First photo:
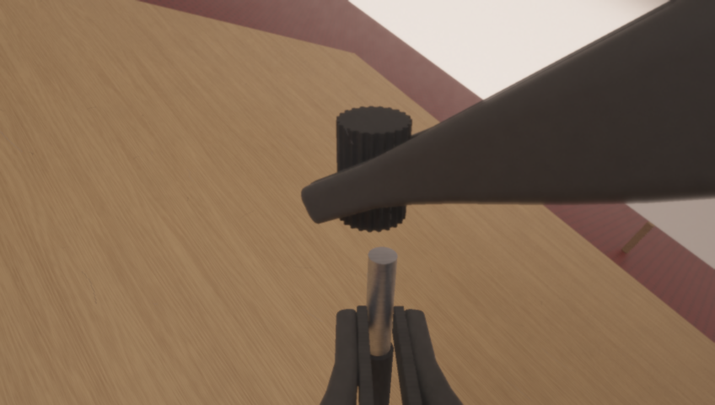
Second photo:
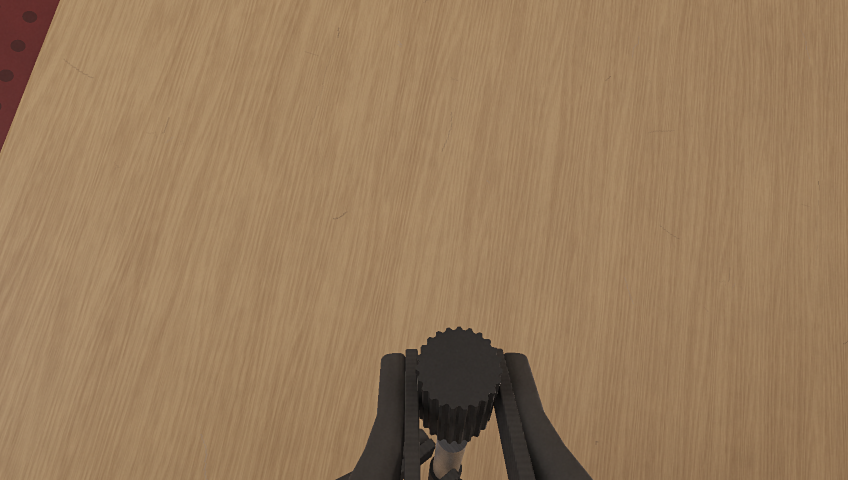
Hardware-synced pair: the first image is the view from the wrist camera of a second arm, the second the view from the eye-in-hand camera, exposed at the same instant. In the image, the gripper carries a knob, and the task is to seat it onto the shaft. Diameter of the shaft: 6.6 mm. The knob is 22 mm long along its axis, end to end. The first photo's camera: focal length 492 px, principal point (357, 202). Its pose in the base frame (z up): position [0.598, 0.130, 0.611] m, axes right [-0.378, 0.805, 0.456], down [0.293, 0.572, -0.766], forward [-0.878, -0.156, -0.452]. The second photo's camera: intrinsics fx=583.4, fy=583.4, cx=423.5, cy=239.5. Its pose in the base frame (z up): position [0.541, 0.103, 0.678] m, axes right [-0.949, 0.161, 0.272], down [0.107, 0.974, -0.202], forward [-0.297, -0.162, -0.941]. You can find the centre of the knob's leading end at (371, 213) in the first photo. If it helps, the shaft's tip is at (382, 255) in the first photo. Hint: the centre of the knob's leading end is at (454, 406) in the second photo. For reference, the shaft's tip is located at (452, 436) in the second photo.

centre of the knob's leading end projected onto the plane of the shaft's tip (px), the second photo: (451, 420)
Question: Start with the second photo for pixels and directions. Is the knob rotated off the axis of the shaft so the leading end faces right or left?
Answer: right
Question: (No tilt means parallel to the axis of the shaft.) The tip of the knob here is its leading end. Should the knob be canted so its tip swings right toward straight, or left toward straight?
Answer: Left
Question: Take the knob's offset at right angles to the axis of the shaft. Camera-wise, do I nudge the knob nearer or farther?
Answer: nearer
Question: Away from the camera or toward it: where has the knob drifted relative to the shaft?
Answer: Away from it
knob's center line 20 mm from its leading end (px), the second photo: (458, 369)
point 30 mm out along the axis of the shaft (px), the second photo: (463, 388)
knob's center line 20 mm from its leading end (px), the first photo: (373, 126)
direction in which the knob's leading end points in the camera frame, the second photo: [0.01, 0.55, 0.83]
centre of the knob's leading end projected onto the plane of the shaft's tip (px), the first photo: (370, 249)
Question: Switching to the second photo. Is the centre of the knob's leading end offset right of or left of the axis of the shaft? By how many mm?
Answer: left, 1 mm
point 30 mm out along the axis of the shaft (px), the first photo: (390, 128)
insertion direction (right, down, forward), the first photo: [-0.02, 0.87, 0.49]
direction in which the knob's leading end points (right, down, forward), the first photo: [-0.01, 0.86, 0.51]
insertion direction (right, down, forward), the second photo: [-0.02, 0.56, 0.83]
